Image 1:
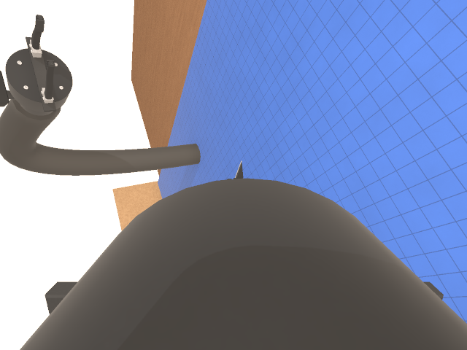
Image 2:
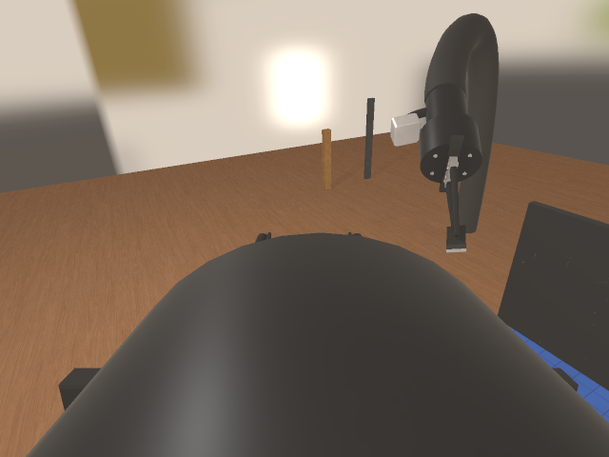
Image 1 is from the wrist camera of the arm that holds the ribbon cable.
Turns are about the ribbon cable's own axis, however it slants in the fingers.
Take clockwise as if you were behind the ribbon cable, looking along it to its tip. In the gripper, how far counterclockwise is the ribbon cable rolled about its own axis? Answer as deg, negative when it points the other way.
-19.0
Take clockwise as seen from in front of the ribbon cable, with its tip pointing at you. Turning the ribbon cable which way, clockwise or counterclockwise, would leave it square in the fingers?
Clockwise
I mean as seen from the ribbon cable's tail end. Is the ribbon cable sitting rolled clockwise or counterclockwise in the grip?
Clockwise
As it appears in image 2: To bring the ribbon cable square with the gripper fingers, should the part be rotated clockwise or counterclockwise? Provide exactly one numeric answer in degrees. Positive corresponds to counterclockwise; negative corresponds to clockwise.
-19.0
